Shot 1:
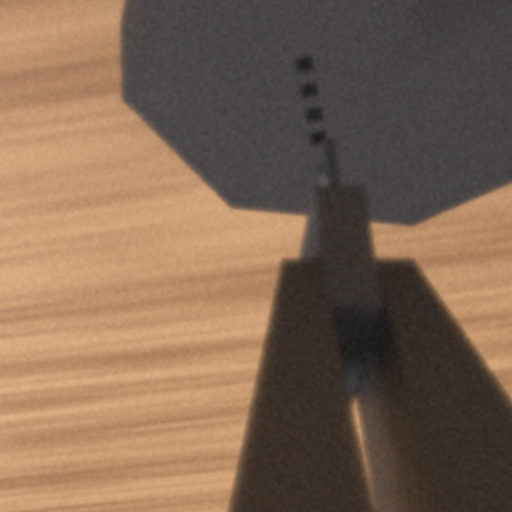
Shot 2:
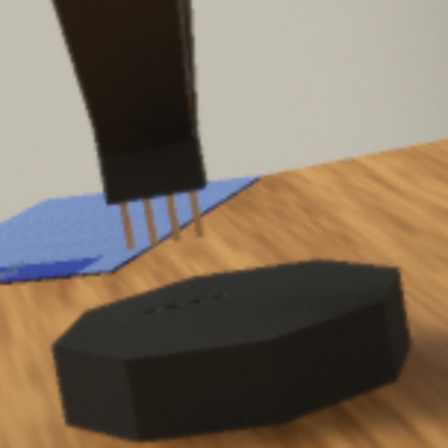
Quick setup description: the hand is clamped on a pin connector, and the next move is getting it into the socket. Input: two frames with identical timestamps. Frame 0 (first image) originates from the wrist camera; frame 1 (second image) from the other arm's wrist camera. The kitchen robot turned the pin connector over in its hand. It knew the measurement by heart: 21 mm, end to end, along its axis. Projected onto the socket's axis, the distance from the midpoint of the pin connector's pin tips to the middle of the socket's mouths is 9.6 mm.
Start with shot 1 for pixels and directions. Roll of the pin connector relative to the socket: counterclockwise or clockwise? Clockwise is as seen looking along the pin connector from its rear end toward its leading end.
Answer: Clockwise
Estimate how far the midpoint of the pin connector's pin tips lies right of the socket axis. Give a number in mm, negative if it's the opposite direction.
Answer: -0.5
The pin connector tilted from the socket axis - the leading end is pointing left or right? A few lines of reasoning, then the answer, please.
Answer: Leading end at [319, 180]
20 mm back along its center line: [339, 348]
If it were straight, that would be at [346, 348]
The difference has a component of 6.7 px left
At about 11.79 px/mm, that's 6.7 / 11.79 = 0.6 mm
Its rear end leans asin(0.6 / 20) = 2° that way, so its leading end points right
Final answer: Right
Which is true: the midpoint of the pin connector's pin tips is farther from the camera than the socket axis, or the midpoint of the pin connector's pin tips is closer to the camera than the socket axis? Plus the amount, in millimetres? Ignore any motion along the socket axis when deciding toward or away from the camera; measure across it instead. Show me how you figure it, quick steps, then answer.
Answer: Shot 1: leading end at [319, 180], socket at [312, 102]
Shot 2: leading end at [165, 242], socket at [185, 303]
Let g be the gap along the axis, d the offset away from shot 1's camera, and s the offset to the right in shot 1
s ≈ -0.5 mm
In shot 1 it looks 7.5 mm out along the axis: 0.69 g + 0.72 d = 7.5
In shot 2 it looks 9.5 mm out along the axis: 0.98 g - 0.03 d - 0.21 s = 9.5
Solving: g = 9.6 mm, d = 1.2 mm
Final answer: Farther, 1.2 mm
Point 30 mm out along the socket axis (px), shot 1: [351, 342]
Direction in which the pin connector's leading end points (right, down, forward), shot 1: [0.05, -0.73, 0.68]
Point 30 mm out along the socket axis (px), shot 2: [151, 109]
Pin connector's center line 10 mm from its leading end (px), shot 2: [154, 177]
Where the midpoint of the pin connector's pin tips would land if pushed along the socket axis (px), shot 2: [176, 304]
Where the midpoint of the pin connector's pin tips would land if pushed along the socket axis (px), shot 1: [309, 112]
